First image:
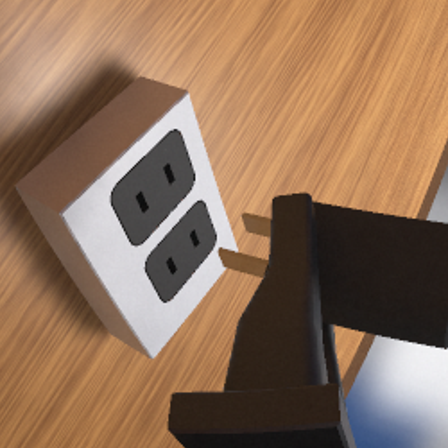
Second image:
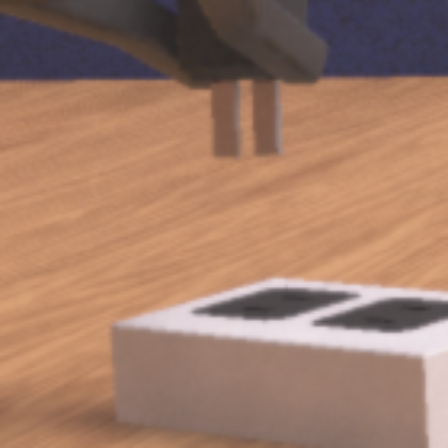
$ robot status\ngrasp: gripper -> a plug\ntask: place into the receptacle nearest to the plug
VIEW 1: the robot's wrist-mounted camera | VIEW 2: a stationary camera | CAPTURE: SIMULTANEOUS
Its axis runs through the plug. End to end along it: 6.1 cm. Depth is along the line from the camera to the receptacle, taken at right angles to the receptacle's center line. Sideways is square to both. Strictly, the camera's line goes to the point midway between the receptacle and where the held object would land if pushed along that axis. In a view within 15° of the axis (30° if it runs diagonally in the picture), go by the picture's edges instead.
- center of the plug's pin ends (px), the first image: [232, 239]
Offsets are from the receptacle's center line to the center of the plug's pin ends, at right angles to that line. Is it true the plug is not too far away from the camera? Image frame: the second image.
Yes
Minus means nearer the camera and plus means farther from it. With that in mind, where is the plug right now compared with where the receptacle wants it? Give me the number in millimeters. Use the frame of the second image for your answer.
-4.1 mm
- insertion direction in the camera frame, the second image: [0.06, 0.98, 0.18]
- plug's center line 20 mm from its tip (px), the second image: [244, 58]
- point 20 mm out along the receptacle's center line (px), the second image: [269, 207]
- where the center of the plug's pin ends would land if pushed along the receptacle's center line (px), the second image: [257, 308]
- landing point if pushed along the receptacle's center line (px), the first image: [143, 199]
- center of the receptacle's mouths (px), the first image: [156, 188]
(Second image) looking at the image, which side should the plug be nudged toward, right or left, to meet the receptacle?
right
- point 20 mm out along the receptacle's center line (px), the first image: [210, 211]
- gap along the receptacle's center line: 31.3 mm
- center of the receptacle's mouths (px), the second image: [275, 303]
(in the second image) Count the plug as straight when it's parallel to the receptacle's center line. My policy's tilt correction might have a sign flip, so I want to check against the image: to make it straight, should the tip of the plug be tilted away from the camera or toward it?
The tip should be tilted away from the camera.
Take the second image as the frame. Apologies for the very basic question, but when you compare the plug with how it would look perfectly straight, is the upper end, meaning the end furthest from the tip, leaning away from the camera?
Yes
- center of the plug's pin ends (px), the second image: [248, 157]
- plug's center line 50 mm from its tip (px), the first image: [424, 280]
